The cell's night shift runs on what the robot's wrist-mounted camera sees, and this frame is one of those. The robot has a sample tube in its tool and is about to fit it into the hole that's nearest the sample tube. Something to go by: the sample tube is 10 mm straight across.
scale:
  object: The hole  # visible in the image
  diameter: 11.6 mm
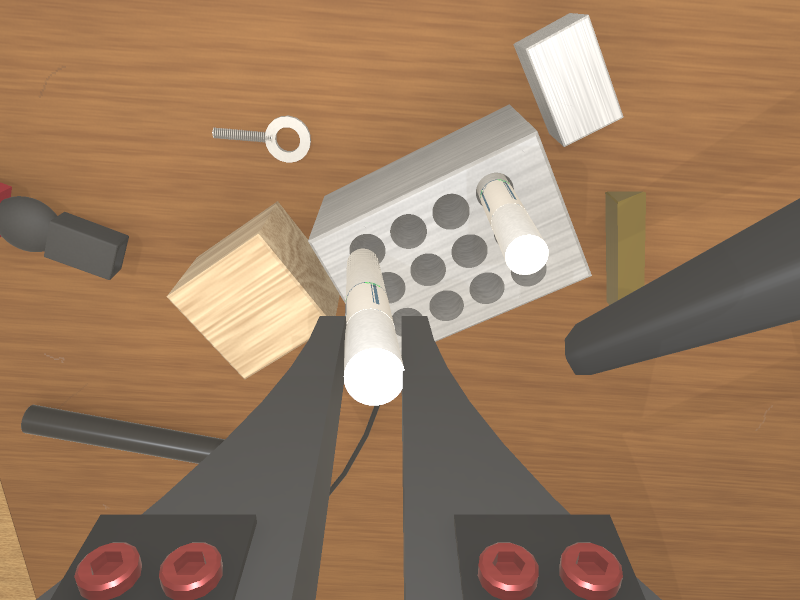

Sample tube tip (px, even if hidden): (362, 263)
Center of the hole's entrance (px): (367, 250)
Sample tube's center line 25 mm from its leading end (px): (364, 282)
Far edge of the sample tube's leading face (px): (361, 277)
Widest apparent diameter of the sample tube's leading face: 29 px
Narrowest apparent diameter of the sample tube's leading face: 28 px
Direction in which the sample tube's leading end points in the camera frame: [-0.07, -0.27, 0.96]
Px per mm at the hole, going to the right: 3.1
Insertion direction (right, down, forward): [0.00, -0.46, 0.89]
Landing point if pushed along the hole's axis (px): (364, 254)
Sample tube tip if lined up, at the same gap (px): (366, 260)
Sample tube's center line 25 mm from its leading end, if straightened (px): (358, 299)
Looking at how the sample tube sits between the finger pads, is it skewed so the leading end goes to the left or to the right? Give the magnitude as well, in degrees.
4 deg left
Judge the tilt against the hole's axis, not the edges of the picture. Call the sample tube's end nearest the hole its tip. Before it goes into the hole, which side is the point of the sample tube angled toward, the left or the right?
It's angled toward the left.
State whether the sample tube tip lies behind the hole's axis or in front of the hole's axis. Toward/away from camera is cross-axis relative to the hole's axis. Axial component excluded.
Behind
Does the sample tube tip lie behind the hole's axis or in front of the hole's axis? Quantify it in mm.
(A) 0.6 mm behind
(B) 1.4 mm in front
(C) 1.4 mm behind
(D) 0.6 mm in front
C
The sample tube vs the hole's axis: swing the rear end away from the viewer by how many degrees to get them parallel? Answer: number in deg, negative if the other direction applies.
+12
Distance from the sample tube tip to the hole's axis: 1.7 mm
